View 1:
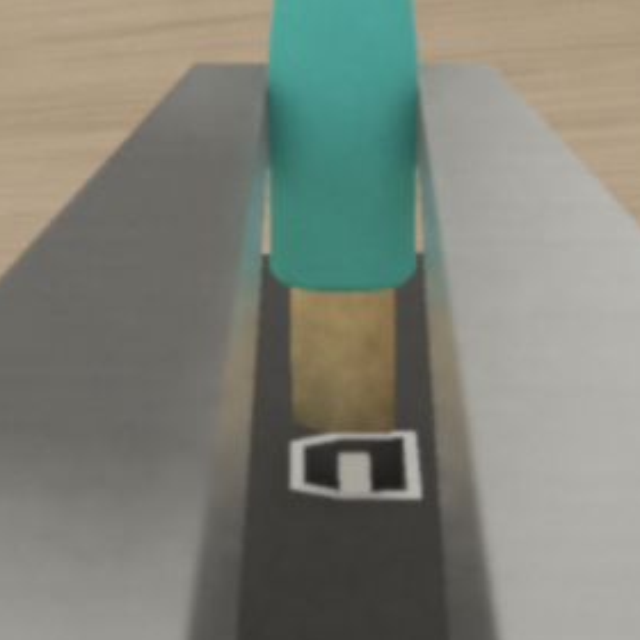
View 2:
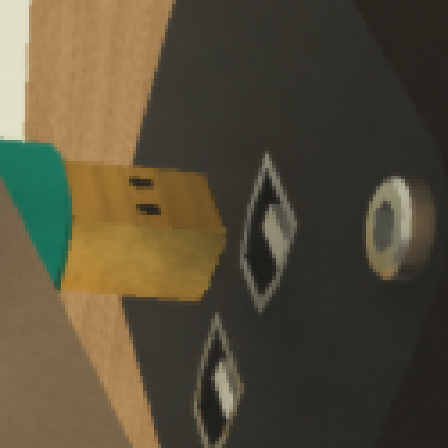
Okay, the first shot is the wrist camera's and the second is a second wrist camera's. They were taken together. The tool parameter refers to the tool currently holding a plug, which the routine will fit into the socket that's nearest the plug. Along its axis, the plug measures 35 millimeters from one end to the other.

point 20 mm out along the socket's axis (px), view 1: (355, 213)
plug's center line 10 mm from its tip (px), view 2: (79, 230)

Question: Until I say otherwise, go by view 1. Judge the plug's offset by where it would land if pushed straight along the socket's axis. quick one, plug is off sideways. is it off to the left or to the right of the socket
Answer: to the left

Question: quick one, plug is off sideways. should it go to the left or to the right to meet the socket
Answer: to the right
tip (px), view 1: (342, 409)
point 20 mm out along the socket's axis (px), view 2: (10, 214)
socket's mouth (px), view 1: (354, 464)
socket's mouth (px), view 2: (265, 237)
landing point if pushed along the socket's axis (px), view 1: (342, 465)
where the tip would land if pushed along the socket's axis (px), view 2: (262, 247)
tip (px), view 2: (206, 242)
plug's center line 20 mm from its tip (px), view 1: (342, 154)
